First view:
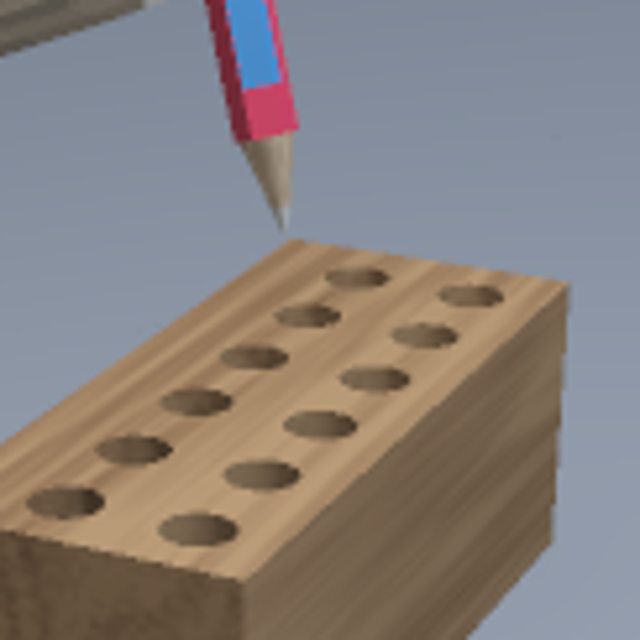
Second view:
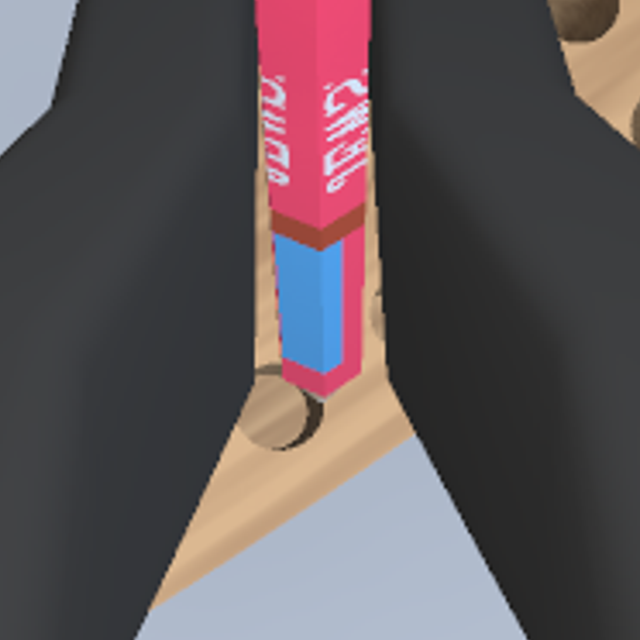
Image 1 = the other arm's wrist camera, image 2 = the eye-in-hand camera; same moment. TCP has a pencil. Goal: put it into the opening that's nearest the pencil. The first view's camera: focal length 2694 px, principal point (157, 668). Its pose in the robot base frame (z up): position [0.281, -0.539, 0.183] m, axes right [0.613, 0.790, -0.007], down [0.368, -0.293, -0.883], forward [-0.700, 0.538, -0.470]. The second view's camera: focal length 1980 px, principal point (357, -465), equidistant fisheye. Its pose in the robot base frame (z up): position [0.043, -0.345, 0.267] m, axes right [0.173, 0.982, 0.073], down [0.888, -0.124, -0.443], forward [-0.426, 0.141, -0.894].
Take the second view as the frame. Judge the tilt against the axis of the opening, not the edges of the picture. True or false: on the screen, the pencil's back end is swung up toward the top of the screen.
True
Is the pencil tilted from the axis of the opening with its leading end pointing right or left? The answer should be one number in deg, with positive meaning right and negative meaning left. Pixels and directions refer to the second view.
4
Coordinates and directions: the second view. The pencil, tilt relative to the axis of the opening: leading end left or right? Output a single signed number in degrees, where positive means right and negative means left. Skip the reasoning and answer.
4
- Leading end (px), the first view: (285, 230)
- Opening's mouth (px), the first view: (262, 475)
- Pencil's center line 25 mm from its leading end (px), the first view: (244, 26)
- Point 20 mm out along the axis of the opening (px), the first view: (264, 328)
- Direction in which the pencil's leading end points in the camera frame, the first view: [0.21, 0.95, 0.23]
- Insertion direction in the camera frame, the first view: [0.01, 0.88, 0.47]
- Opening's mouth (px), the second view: (278, 406)
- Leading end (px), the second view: (321, 399)
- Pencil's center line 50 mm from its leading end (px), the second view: (315, 169)
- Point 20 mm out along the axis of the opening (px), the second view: (285, 402)
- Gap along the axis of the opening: 32.2 mm
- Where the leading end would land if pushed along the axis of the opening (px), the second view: (305, 405)
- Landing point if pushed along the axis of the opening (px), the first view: (281, 470)
